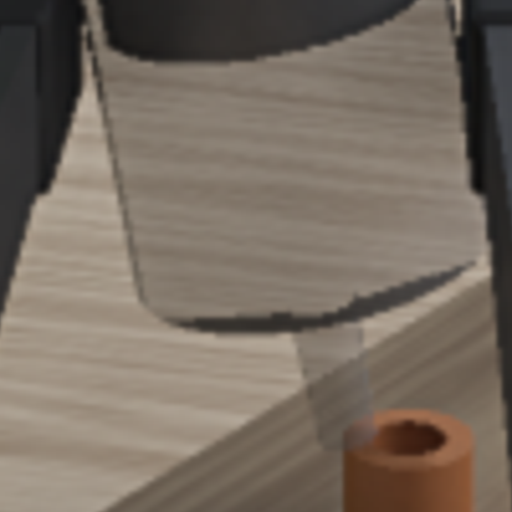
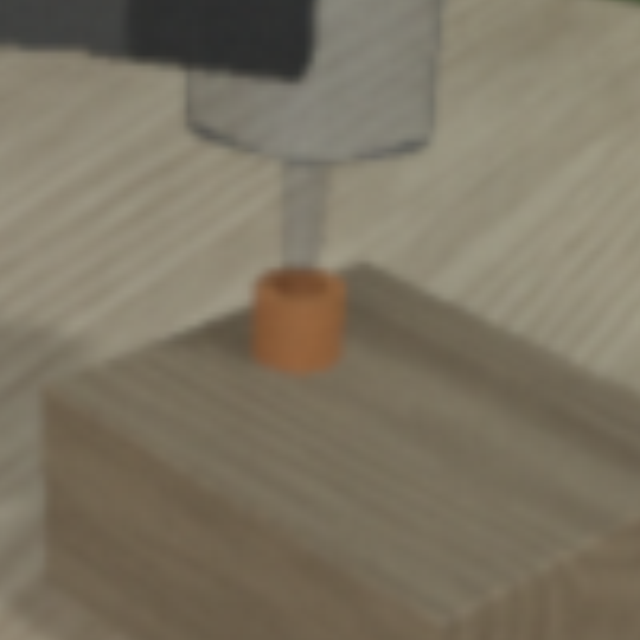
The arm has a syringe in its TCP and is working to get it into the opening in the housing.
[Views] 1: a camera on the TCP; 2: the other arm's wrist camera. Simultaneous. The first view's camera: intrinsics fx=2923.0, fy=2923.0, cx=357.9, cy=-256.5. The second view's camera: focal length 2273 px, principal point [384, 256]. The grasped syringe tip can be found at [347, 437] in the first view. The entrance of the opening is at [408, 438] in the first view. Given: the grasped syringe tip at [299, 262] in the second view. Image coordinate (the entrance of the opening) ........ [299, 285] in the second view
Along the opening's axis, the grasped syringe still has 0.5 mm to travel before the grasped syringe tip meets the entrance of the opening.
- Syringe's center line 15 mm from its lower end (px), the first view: [306, 217]
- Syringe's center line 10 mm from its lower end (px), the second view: [306, 156]
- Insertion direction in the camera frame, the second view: [-0.05, 0.90, 0.43]
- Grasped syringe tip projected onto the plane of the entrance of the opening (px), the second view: [299, 266]
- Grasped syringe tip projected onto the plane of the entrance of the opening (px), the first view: [347, 444]

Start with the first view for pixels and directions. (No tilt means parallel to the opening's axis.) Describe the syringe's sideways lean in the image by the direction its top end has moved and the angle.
Left, 10°

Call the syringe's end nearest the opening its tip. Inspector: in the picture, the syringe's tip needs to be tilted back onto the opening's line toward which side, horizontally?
Left

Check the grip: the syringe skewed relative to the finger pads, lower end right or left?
Right
